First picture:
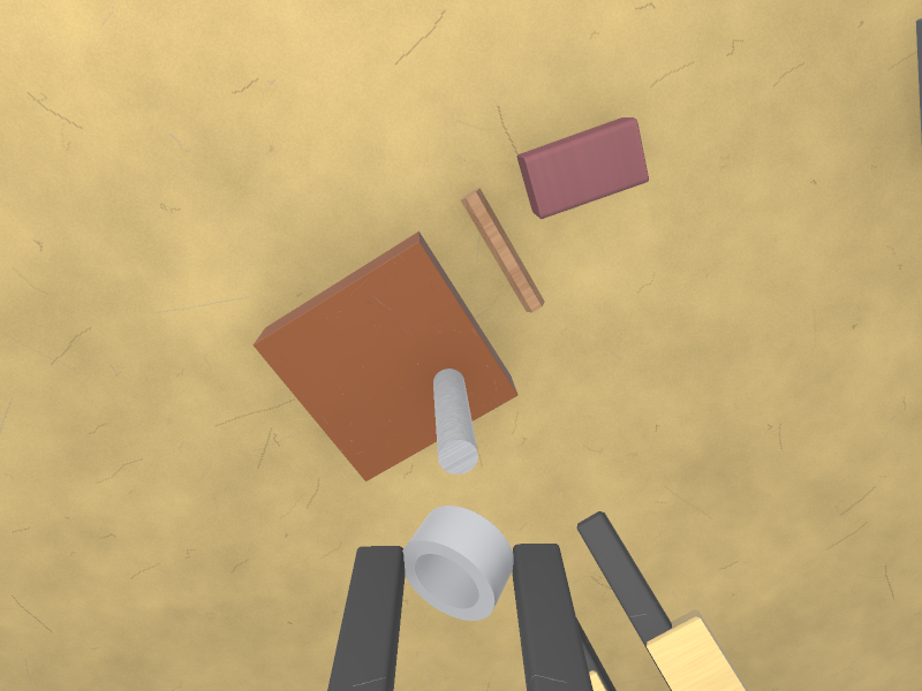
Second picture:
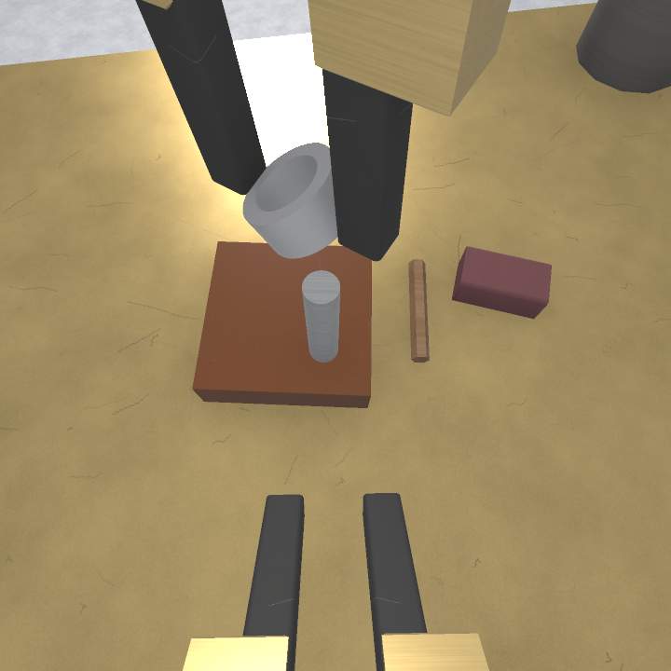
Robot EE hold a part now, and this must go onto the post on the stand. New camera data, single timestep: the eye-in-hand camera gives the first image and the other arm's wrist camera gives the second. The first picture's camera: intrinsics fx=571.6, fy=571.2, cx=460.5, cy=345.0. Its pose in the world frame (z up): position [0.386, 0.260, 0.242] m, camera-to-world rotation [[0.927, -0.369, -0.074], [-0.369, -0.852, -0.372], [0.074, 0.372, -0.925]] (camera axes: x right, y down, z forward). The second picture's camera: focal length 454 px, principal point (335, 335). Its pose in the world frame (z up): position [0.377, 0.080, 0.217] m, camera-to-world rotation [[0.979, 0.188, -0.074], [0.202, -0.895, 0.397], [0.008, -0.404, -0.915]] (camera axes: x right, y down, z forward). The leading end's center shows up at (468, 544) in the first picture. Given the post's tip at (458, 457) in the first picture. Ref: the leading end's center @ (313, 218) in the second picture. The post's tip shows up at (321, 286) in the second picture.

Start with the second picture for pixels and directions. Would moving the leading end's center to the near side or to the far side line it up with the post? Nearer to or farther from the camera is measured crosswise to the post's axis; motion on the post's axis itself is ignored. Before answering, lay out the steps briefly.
The second picture: leading end at (313, 218), post at (321, 286)
The first picture: leading end at (468, 544), post at (458, 457)
Let g be the gap along the axis, d the offset away from the second picture's camera, and s the offset to the right in the second picture
s ≈ -1.2 mm
In the second picture it looks 18.2 mm out along the axis: 0.5 g + 0.87 d + 0.01 s = 18.2
In the first picture it looks 23.4 mm out along the axis: 0.55 g - 0.72 d - 0.43 s = 23.4
Solving: g = 39.4 mm, d = -1.7 mm
Answer: Far side

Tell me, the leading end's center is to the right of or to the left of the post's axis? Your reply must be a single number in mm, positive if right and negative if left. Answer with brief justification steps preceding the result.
Leading end at (313, 218), post at (321, 286)
Gap along the axis ≈ 39.5 mm
Pushed straight on, it lands at (317, 291)
Its miss has a component of 3.4 px left
Scale that way ≈ 2.87 px/mm
Offset = 3.4 / 2.87 = 1.2 mm
Answer: -1.2

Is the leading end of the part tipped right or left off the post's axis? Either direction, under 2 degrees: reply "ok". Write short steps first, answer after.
Leading end at (313, 218)
10 mm back along its center line: (292, 192)
If it were straight, that would be at (312, 193)
The difference has a component of 19.8 px left
At about 3.99 px/mm, that's 19.8 / 3.99 = 5.0 mm
Its tail end leans asin(5.0 / 10) = 30° that way, so its leading end points right
Answer: Right

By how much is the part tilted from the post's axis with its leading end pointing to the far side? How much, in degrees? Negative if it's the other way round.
-13
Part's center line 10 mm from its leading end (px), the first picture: (451, 572)
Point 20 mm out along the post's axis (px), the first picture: (462, 493)
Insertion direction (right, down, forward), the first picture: [-0.07, -0.37, 0.93]
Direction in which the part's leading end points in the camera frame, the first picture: [0.45, -0.46, 0.77]
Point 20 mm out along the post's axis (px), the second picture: (319, 254)
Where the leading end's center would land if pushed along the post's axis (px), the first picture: (458, 462)
